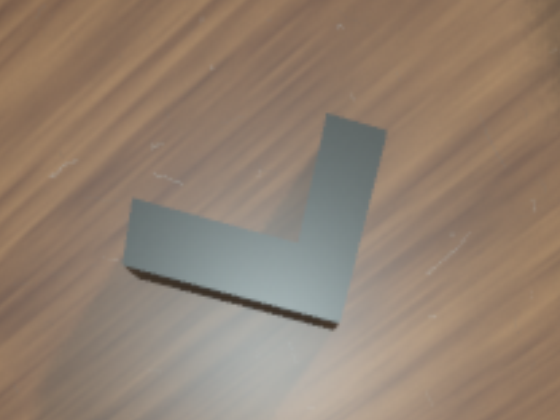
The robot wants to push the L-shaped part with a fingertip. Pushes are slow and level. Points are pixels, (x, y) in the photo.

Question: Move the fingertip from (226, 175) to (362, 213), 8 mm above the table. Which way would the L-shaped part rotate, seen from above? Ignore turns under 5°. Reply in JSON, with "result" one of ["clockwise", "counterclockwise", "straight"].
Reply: {"result": "clockwise"}
